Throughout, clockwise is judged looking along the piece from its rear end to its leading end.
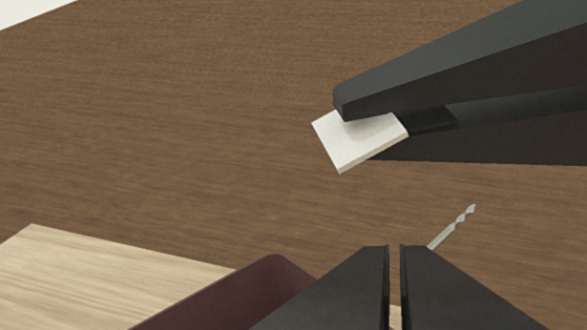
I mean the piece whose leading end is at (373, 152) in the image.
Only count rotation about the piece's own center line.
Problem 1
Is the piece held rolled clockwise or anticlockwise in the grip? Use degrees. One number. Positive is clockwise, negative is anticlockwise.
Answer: 19
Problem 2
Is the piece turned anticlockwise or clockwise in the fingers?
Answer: Clockwise
